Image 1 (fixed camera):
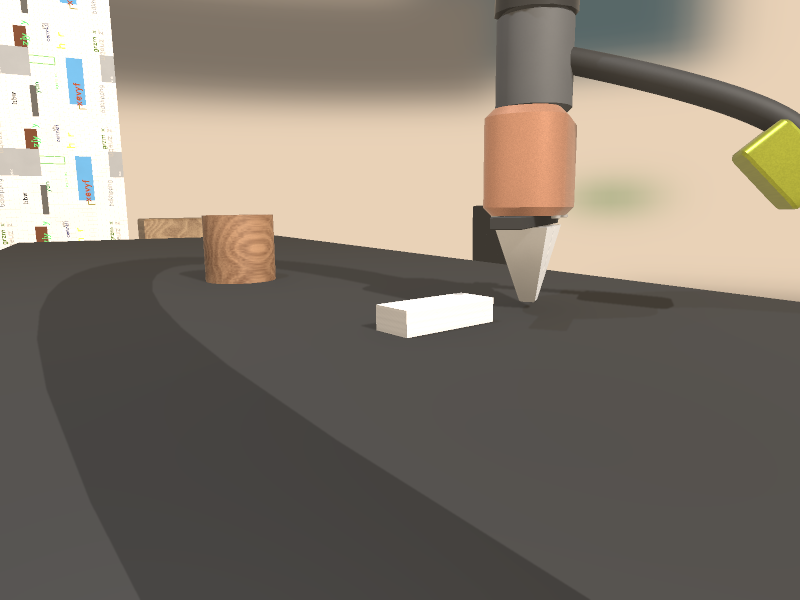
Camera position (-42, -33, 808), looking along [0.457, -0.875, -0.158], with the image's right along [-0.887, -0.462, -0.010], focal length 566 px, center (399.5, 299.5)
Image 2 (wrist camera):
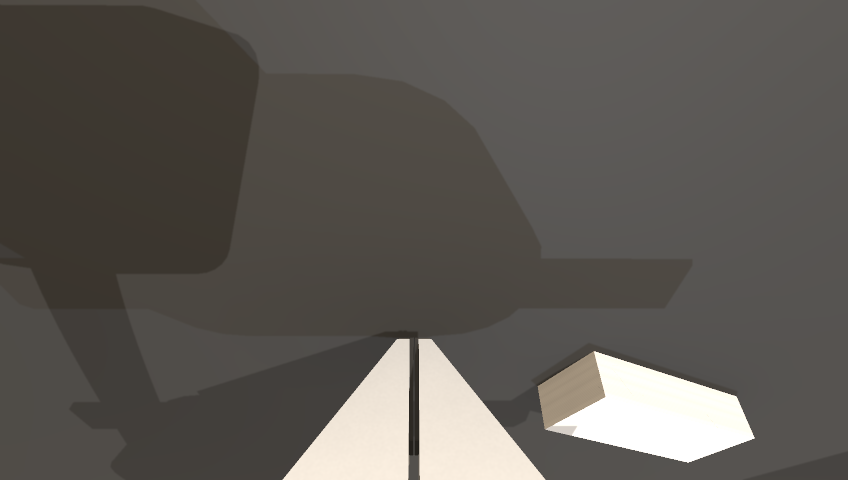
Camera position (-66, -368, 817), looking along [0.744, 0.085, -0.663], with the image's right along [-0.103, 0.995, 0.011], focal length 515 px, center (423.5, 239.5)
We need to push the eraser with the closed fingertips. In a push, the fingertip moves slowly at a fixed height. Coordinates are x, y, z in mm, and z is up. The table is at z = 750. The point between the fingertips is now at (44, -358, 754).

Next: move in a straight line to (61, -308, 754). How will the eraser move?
It slides along with almost no turn.
